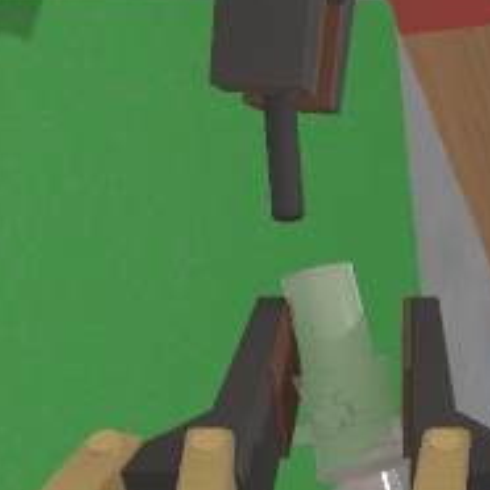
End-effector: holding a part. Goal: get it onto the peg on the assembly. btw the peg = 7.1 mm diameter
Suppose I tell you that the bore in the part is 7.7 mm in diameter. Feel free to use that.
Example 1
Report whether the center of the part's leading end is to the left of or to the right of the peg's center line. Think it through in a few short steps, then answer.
Leading end at (316, 270), peg at (288, 219)
Gap along the axis ≈ 14.9 mm
Pushed straight on, it lands at (310, 195)
Its miss has a component of 23.4 px right
Scale that way ≈ 4.89 px/mm
Offset = 23.4 / 4.89 = 4.8 mm
Answer: right

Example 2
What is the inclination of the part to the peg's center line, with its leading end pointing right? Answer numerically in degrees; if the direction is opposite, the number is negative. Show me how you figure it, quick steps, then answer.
Leading end at (316, 270)
30 mm back along its center line: (353, 420)
If it were straight, that would be at (328, 425)
The difference has a component of 25.3 px right
At about 5.19 px/mm, that's 25.3 / 5.19 = 4.9 mm
Its back end leans asin(4.9 / 30) = 9° that way, so its leading end points left
Answer: -9

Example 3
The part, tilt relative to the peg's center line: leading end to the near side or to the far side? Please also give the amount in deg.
3° to the near side
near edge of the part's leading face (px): (317, 266)
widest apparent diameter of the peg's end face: 28 px
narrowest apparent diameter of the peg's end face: 7 px
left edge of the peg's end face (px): (274, 219)
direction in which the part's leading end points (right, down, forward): [-0.24, -0.97, -0.03]
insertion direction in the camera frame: [-0.08, -1.00, 0.05]
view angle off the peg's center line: 76°
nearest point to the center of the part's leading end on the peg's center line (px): (294, 286)
